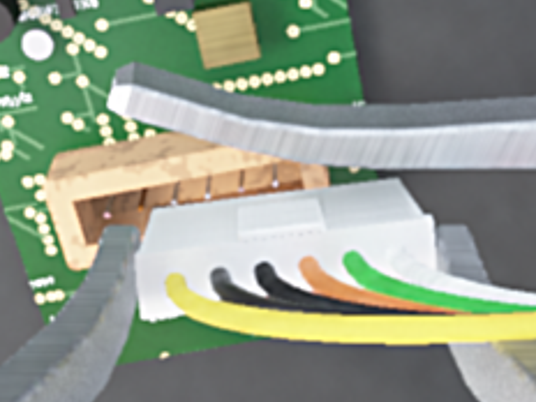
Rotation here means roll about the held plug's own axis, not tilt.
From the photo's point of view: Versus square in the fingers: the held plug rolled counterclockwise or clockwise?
counterclockwise
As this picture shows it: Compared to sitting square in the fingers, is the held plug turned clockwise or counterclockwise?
counterclockwise
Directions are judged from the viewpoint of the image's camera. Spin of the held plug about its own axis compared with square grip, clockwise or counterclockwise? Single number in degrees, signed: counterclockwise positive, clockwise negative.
6.8
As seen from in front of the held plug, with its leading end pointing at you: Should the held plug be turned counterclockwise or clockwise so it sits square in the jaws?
counterclockwise
